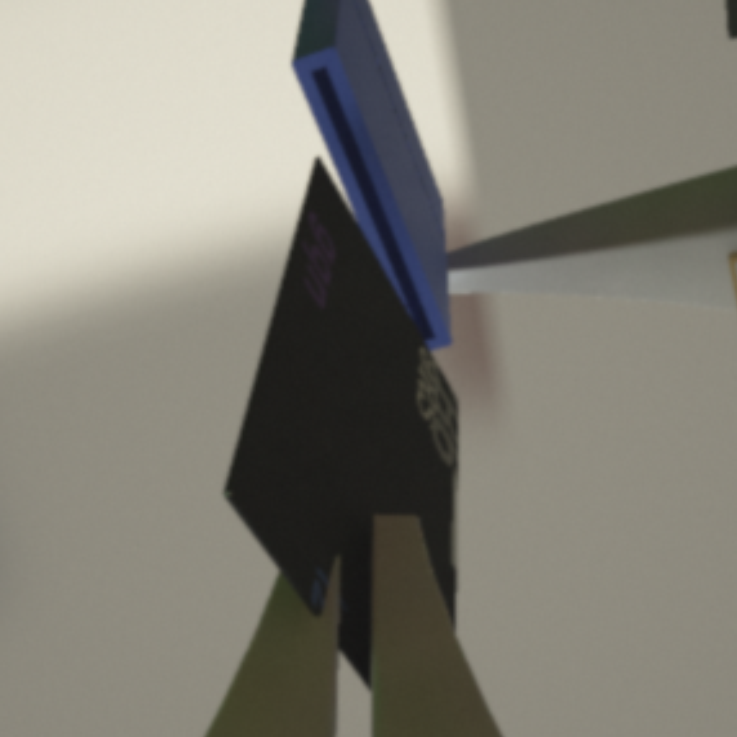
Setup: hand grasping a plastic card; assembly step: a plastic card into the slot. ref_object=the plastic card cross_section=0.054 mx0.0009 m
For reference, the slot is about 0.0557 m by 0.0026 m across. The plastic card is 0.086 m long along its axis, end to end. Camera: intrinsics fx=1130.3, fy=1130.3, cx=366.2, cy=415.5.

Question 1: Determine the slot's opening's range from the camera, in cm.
19.9 cm
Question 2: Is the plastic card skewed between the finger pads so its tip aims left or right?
Right
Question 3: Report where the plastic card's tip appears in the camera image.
(391, 286)
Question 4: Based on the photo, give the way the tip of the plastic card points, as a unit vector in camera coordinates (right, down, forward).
[0.07, -0.59, 0.81]
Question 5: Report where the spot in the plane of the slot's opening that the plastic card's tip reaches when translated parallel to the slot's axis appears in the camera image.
(392, 268)
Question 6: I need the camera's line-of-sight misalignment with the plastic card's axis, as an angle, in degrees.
30 deg
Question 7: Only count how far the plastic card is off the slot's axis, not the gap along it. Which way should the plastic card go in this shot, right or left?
It should go left.
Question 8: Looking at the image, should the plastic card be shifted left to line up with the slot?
Yes
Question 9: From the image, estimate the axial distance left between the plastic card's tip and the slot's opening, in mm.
5.9 mm
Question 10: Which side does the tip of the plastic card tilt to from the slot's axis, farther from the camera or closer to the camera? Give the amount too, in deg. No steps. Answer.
Farther, 3 deg
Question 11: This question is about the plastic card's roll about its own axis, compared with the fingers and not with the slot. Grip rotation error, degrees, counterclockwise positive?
+29°
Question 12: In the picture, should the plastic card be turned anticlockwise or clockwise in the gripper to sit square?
clockwise
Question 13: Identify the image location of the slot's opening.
(378, 215)
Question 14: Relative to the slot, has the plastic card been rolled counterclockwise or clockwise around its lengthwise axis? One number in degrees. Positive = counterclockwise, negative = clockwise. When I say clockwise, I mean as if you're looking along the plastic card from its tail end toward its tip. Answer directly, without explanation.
7
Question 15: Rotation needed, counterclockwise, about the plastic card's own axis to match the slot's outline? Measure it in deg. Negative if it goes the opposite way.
-7
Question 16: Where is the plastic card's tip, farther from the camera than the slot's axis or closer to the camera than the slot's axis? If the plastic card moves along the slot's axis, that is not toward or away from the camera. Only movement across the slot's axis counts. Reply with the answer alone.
Farther
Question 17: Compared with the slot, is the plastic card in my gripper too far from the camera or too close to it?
It's too far from the camera.
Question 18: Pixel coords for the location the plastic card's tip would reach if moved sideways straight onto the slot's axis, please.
(377, 232)
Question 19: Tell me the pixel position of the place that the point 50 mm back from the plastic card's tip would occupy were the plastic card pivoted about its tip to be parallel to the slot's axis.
(389, 477)
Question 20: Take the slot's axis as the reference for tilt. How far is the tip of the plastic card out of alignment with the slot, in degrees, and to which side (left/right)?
3 degrees, right
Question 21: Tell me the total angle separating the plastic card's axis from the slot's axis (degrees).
4 deg
